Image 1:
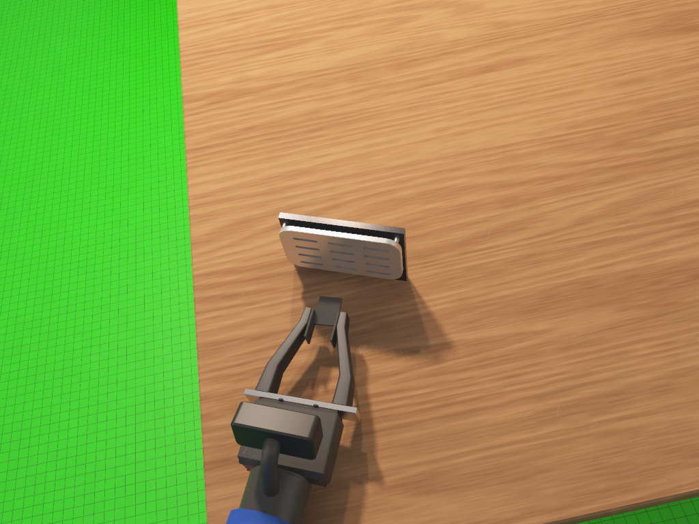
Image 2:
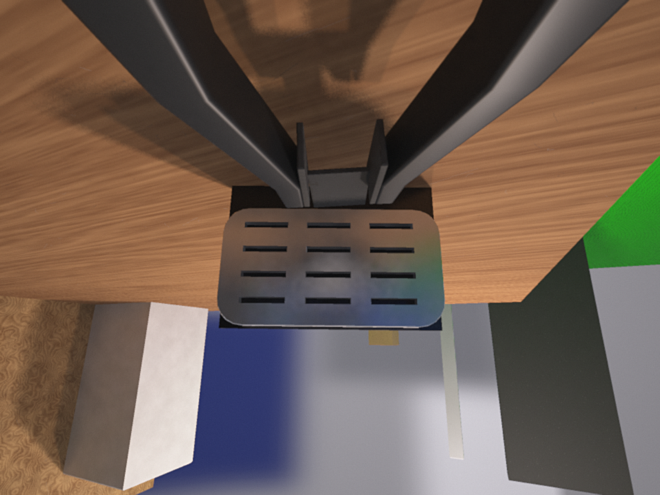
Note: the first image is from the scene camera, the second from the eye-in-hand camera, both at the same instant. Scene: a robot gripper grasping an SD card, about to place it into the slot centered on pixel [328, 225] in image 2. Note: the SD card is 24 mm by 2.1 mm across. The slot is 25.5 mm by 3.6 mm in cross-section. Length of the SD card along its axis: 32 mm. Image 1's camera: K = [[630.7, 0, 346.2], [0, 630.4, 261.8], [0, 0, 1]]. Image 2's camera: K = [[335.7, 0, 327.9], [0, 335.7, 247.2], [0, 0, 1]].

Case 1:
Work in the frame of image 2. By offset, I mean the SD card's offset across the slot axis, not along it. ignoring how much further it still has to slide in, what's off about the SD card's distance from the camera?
it's too close
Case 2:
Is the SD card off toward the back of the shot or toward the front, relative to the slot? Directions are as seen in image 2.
Toward the front
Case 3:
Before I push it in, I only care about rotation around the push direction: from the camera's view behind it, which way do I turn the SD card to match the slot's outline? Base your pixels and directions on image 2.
Clockwise
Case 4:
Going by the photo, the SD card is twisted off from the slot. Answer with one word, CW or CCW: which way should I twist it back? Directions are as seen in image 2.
CW
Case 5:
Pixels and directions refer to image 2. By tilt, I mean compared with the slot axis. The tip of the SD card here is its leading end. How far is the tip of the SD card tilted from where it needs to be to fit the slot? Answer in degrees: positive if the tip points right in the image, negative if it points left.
+2.3°
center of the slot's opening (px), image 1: x=344, y=268
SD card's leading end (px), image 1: x=331, y=297
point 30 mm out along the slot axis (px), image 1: x=338, y=292
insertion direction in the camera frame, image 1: [0.23, -0.83, 0.50]
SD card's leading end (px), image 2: x=339, y=203
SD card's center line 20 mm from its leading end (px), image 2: x=338, y=184
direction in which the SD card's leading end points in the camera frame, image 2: [0.04, 0.27, 0.96]
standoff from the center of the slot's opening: 38.5 mm
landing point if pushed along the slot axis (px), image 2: x=337, y=229
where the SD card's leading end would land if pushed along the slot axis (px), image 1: x=340, y=266
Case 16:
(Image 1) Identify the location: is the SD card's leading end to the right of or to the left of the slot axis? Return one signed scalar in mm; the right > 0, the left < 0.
-5.5
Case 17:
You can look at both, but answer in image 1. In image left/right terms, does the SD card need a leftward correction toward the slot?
No
